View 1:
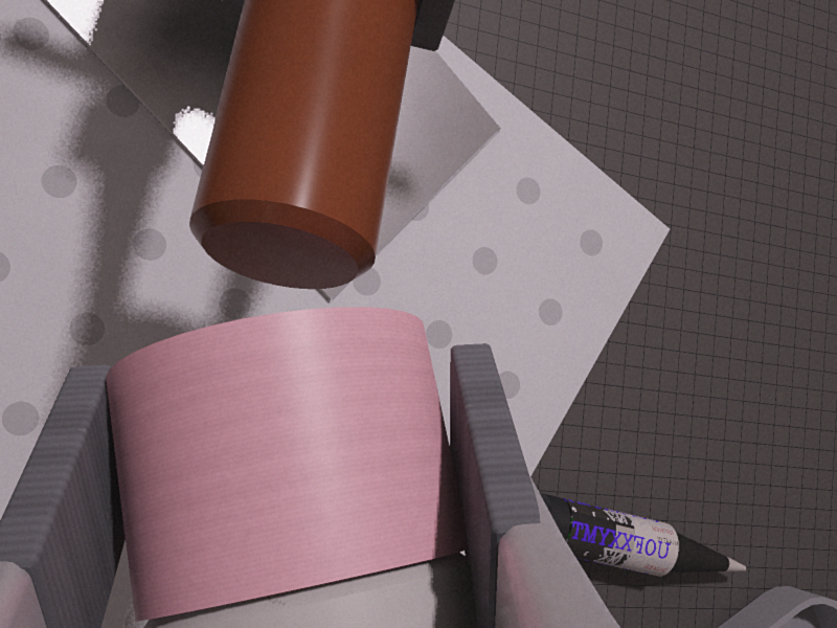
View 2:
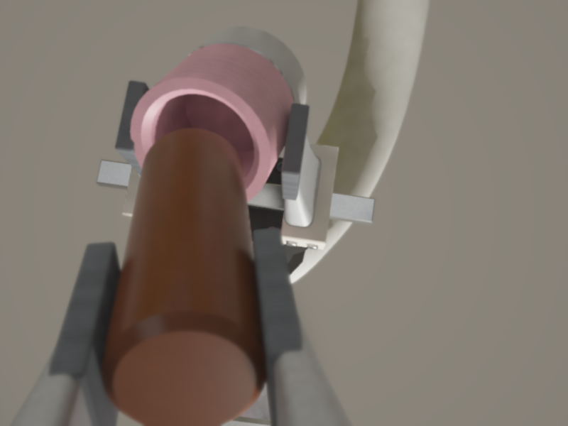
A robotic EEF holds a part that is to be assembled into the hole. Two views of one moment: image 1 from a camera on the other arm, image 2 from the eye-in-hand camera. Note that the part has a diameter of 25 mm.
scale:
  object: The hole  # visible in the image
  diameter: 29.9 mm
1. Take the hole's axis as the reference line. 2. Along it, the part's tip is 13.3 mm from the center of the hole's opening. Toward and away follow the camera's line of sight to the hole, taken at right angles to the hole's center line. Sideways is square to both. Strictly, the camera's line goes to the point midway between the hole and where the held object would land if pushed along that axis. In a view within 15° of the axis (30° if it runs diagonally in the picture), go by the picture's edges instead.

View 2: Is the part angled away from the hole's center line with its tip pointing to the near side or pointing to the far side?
far side
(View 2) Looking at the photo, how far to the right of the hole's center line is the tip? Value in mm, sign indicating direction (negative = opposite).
2.4
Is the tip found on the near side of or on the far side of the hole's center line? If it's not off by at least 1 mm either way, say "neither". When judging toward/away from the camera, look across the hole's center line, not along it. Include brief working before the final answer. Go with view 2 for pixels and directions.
View 2: tip at (193, 171), hole at (199, 148)
View 1: tip at (280, 258), hole at (270, 357)
Let g be the gap along the axis, d the offset away from view 2's camera, and s the offset to the right in view 2
s ≈ 2.4 mm
In view 2 it looks 5.4 mm out along the axis: 0.57 g + 0.82 d - 0.01 s = 5.4
In view 1 it looks 12.8 mm out along the axis: 0.97 g + 0.19 d + 0.13 s = 12.8
Solving: g = 13.4 mm, d = -2.7 mm
Final answer: near side
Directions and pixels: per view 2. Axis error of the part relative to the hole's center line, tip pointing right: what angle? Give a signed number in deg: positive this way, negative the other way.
-14
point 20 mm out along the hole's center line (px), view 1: (246, 213)
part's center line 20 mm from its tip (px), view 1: (307, 129)
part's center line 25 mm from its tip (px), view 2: (191, 222)
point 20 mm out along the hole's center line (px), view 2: (170, 185)
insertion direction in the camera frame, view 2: [0.24, -0.53, 0.81]
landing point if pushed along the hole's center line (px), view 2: (211, 148)
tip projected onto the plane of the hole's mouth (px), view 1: (297, 354)
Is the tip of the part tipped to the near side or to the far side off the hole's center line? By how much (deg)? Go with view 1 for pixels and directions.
4° to the near side
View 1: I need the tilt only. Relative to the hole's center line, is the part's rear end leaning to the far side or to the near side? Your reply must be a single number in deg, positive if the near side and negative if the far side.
-4
